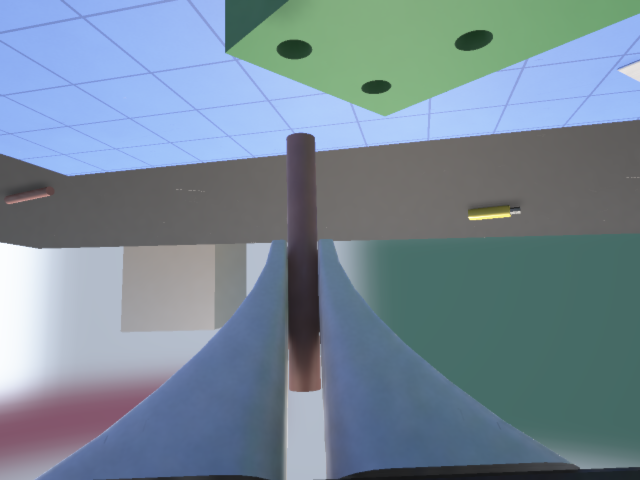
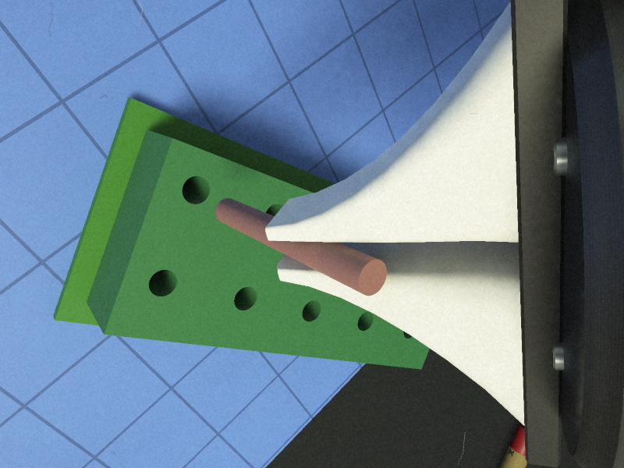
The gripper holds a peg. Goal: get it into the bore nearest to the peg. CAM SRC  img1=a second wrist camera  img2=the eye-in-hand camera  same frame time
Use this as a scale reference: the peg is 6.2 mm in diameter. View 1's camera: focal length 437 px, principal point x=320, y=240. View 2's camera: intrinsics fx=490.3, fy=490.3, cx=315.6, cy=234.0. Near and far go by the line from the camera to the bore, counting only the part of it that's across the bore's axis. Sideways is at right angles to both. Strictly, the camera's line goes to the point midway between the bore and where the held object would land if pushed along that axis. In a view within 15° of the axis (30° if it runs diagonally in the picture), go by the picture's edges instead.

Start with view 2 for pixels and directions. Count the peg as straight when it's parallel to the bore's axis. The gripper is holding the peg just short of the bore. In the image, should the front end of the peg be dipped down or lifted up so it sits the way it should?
up

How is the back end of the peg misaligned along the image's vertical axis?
Tilted up

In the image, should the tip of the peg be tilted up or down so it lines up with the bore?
up

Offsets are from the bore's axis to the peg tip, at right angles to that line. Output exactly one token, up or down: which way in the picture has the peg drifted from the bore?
down

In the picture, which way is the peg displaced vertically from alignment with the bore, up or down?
Down
